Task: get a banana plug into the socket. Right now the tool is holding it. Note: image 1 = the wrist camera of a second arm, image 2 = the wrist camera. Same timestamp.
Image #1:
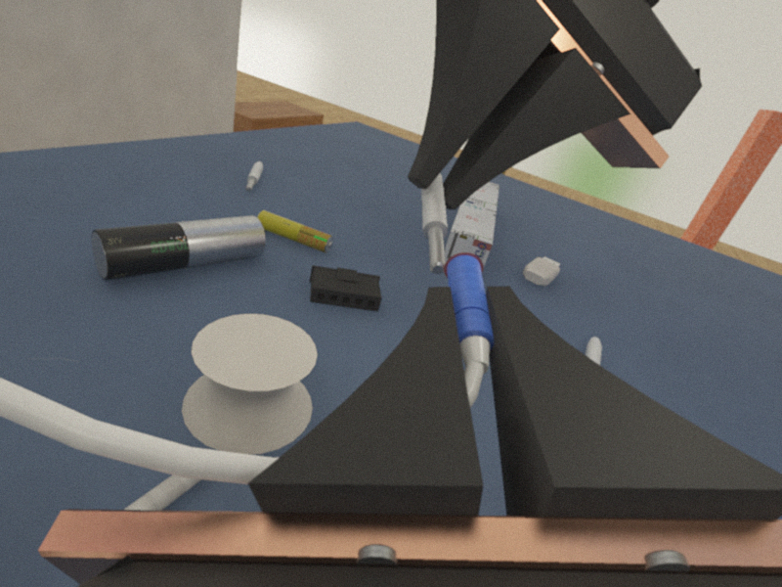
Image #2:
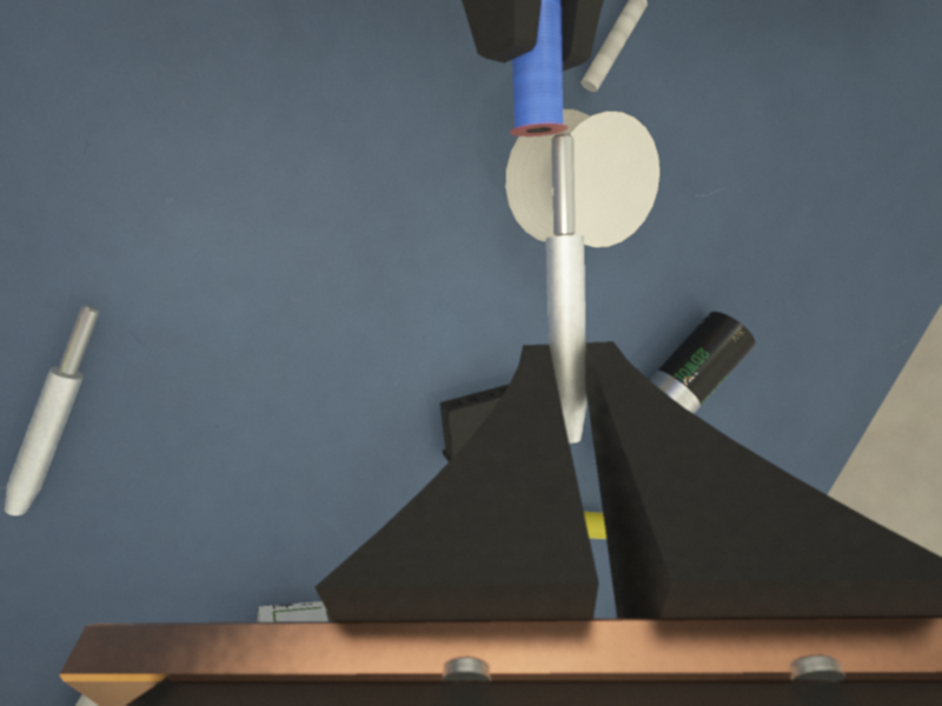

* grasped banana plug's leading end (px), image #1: (437, 269)
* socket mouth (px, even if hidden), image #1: (463, 268)
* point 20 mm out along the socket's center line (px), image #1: (457, 226)
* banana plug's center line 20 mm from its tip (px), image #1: (435, 227)
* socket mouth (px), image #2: (538, 130)
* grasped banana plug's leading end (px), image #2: (562, 135)
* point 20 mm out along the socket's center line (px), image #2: (542, 247)
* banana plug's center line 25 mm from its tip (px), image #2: (565, 274)
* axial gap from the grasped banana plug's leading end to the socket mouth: 0.1 mm
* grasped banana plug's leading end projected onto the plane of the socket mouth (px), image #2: (562, 134)
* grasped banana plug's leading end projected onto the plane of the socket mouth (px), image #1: (437, 270)
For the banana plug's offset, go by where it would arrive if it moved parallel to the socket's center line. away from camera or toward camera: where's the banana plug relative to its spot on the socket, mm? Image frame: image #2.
away from camera, 5.1 mm
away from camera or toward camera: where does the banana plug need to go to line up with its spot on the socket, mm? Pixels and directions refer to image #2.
toward camera, 5.1 mm
